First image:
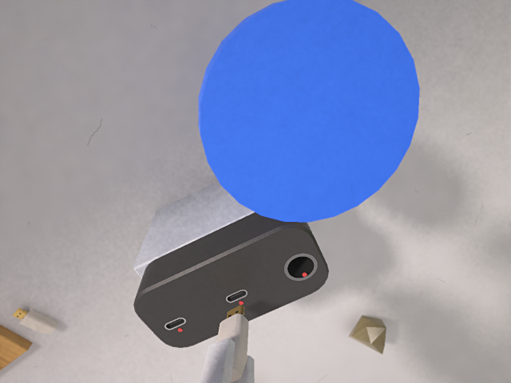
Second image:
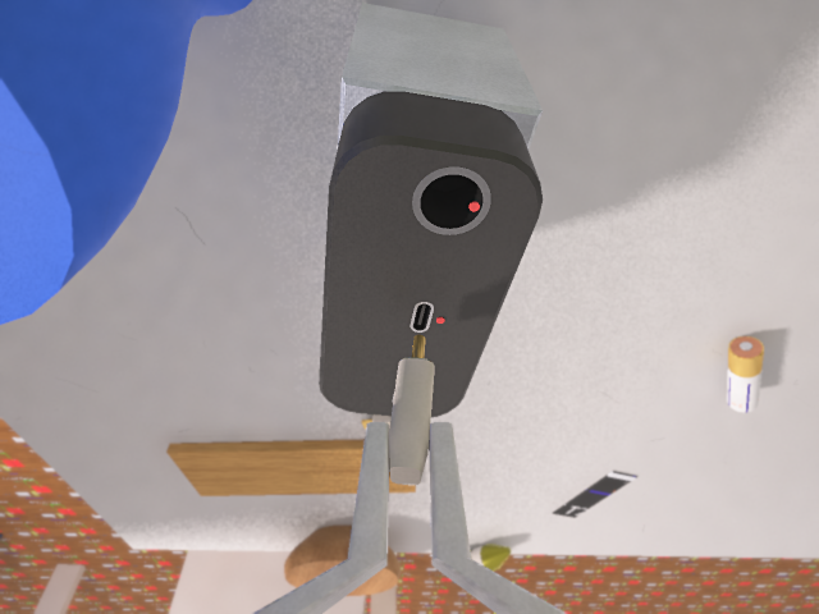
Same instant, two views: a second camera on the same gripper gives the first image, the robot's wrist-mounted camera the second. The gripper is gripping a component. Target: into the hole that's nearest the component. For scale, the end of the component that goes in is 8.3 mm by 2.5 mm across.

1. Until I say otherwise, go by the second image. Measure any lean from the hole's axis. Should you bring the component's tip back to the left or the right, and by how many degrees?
The left, 6°
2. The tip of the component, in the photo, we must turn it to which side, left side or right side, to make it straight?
left
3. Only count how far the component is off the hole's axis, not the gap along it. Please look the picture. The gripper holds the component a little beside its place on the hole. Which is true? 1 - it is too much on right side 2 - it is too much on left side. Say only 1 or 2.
2
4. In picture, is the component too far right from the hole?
No
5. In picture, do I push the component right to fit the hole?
Yes
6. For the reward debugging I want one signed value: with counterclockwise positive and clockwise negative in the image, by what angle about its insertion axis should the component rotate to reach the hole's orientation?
-9°
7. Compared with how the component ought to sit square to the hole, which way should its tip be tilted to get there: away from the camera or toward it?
Away from the camera
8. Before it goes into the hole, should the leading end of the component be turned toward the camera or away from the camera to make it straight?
away
